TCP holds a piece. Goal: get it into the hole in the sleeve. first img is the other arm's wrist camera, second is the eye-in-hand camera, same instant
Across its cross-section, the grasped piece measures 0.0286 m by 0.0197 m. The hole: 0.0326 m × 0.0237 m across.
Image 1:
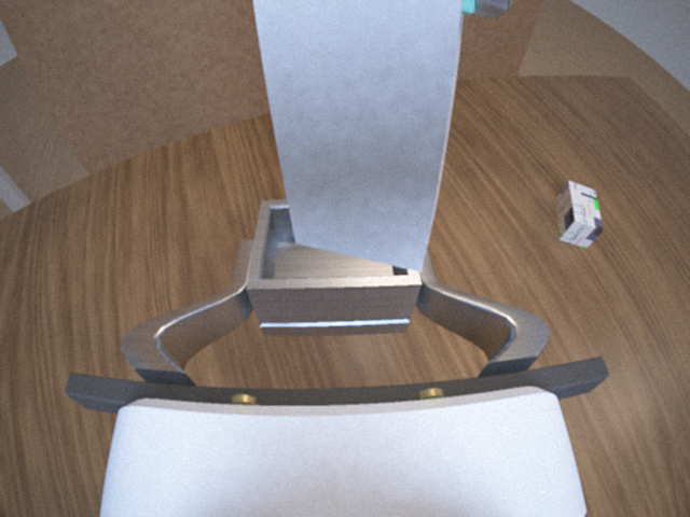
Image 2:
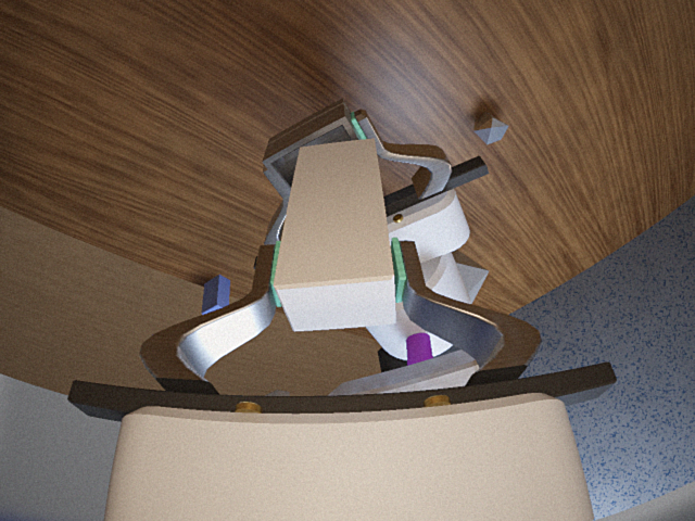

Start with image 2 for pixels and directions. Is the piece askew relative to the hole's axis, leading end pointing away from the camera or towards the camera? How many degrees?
towards, 1°
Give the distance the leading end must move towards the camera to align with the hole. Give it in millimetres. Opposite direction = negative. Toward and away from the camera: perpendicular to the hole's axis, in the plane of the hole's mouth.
-3.5
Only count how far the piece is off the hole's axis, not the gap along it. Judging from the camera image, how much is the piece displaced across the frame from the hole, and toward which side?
7.9 mm toward the right
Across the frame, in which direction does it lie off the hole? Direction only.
right
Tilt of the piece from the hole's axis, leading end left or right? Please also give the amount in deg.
right, 2°
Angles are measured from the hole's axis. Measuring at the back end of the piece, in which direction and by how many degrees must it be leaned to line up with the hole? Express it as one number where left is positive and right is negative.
-2°
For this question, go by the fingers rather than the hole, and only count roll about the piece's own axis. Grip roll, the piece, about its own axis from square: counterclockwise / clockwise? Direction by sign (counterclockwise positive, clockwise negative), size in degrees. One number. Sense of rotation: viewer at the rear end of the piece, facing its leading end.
+7
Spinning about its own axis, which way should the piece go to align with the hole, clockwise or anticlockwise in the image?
It should go anticlockwise.
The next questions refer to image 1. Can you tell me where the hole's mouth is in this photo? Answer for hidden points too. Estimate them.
(332, 237)
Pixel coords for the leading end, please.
(368, 228)
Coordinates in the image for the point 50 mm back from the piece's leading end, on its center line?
(368, 5)
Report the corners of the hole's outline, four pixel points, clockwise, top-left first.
(270, 207), (392, 204), (406, 273), (260, 277)
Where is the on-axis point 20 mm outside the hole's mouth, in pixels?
(330, 169)
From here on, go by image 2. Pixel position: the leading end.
(340, 163)
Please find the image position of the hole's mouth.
(321, 167)
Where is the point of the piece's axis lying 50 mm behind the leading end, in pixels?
(339, 250)
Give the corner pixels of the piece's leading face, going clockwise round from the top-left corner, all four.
(302, 147), (372, 139), (376, 178), (311, 185)
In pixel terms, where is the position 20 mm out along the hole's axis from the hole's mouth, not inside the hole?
(320, 194)
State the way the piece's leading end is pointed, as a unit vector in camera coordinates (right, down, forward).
[-0.01, -0.72, 0.69]
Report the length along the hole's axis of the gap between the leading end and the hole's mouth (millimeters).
3.4 mm
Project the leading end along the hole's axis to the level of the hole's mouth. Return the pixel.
(340, 159)
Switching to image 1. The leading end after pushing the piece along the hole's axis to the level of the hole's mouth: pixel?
(367, 238)
